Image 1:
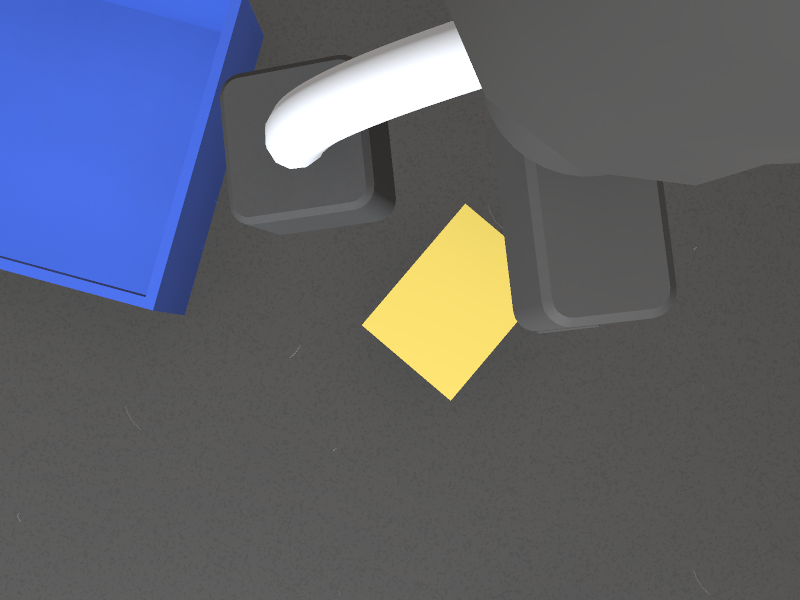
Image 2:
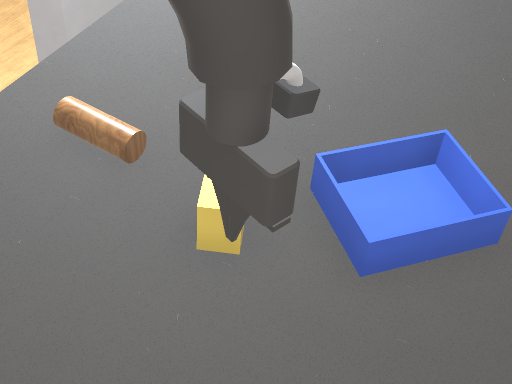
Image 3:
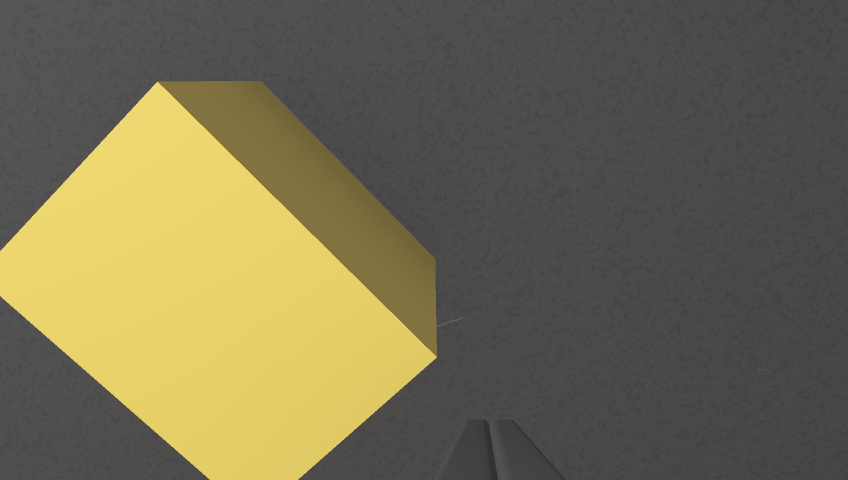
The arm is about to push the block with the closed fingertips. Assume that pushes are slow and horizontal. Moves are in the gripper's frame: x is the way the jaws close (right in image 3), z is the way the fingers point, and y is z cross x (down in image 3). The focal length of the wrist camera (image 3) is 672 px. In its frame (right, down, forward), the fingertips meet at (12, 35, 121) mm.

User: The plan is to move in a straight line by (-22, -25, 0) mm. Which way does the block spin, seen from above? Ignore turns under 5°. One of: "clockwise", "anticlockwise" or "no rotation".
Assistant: anticlockwise
